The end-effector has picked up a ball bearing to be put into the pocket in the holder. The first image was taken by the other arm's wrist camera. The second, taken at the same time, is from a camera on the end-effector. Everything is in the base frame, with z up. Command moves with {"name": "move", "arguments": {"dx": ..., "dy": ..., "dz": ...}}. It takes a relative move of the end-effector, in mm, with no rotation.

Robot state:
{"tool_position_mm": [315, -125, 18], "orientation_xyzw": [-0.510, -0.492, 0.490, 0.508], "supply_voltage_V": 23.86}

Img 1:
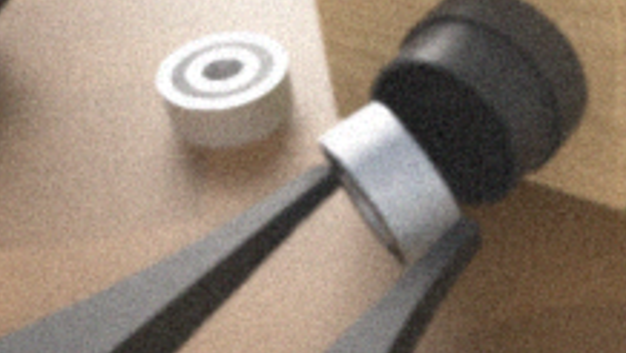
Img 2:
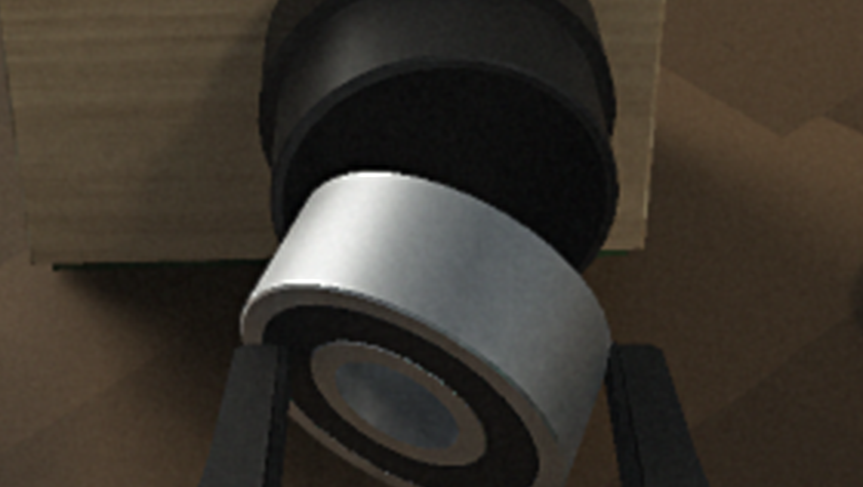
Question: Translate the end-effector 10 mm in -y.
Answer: {"name": "move", "arguments": {"dx": 0, "dy": -10, "dz": 0}}

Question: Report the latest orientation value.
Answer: [-0.510, -0.492, 0.490, 0.508]
